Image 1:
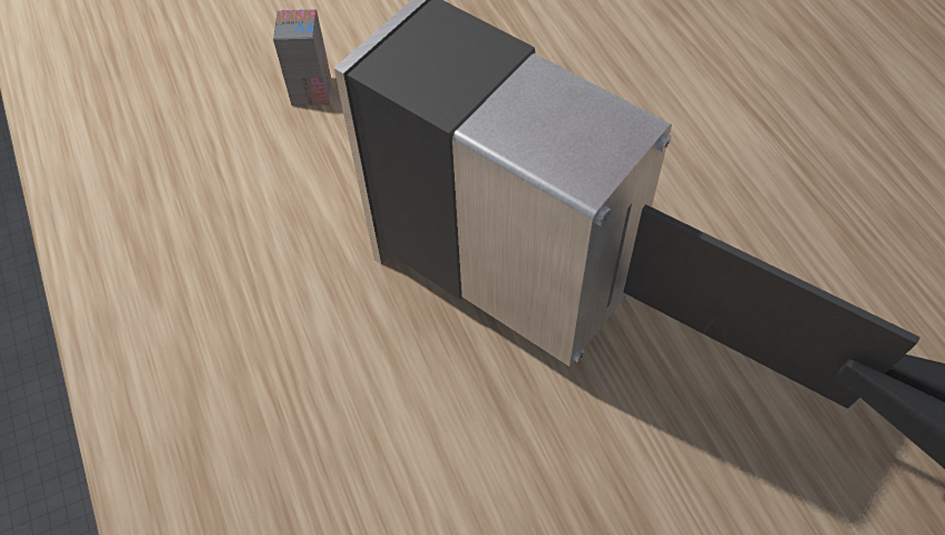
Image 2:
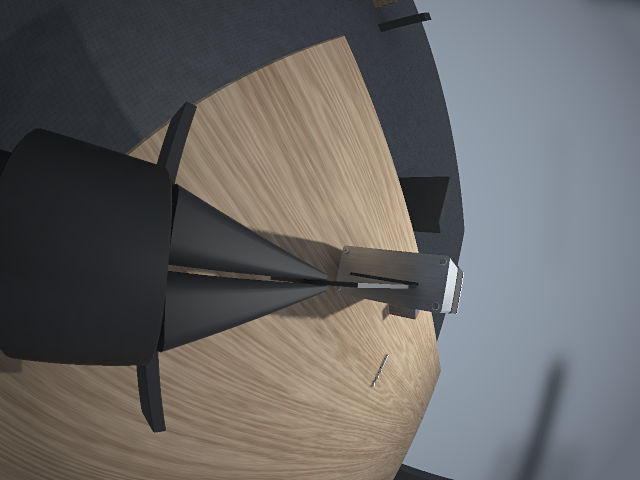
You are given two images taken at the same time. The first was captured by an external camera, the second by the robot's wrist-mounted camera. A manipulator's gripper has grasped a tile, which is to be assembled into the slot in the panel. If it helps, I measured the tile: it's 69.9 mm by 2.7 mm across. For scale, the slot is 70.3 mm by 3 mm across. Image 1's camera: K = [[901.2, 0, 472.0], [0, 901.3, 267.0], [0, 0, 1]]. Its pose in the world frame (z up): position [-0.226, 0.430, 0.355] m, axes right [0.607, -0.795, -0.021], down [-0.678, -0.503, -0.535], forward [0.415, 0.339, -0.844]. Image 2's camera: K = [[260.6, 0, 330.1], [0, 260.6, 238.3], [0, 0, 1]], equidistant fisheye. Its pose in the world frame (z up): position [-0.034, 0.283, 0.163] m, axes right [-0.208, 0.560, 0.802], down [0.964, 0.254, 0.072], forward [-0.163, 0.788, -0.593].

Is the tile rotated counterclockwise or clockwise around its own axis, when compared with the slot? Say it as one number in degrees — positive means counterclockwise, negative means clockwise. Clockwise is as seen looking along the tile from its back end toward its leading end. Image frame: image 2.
+6
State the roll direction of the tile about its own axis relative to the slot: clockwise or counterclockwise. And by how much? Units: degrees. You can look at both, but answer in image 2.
6° counterclockwise
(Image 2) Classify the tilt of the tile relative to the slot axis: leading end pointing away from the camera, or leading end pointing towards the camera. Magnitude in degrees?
1° towards
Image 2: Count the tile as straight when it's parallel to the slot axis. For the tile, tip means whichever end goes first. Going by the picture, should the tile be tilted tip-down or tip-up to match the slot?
tip-down
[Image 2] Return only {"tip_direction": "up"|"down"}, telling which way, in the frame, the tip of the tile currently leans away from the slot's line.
{"tip_direction": "up"}
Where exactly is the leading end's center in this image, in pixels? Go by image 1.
(633, 252)
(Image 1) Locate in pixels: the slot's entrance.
(618, 259)
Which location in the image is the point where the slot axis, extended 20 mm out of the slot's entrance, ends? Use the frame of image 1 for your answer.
(663, 286)
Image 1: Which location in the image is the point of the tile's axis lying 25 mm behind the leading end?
(692, 282)
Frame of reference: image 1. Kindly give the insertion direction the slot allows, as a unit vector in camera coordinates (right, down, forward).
[-0.79, -0.50, 0.34]
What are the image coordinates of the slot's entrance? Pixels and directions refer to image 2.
(382, 278)
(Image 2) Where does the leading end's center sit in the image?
(380, 285)
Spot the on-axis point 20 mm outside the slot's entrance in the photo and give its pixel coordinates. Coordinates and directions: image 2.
(373, 275)
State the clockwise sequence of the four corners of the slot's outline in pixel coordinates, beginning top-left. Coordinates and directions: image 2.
(350, 272), (418, 282), (417, 286), (349, 274)
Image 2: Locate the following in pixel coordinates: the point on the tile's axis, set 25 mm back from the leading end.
(366, 284)
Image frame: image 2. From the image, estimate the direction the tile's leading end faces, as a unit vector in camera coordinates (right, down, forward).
[0.60, 0.17, 0.78]
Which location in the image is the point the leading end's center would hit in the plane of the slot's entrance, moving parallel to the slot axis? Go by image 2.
(381, 285)
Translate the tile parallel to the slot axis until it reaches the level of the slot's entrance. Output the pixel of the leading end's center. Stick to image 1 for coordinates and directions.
(627, 248)
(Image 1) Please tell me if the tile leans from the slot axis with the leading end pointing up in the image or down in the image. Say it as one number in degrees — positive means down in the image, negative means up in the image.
+4
